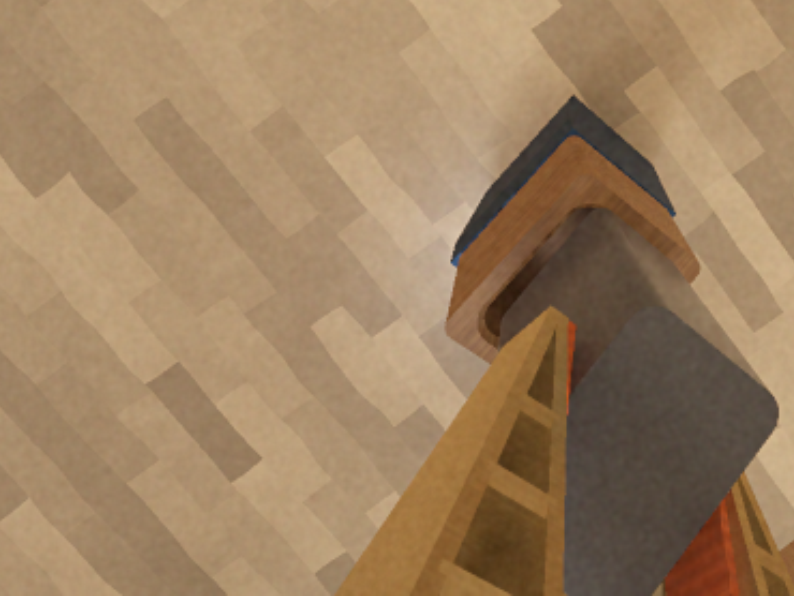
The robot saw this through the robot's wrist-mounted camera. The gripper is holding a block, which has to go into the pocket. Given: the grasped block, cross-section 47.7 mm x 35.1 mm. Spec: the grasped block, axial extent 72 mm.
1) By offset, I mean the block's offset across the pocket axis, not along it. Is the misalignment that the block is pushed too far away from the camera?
No

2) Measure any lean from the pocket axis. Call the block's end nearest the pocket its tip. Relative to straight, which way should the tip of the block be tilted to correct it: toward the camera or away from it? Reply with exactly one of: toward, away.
toward

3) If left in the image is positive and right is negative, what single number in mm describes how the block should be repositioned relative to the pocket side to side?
+4.2 mm

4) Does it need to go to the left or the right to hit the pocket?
left

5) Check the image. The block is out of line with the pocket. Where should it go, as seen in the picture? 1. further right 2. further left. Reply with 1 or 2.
2
